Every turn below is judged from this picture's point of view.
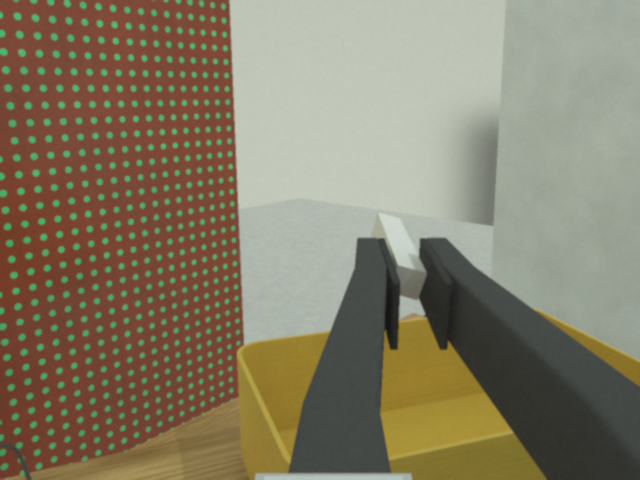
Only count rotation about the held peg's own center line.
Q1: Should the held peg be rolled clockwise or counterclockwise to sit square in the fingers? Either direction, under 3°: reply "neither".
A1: counterclockwise
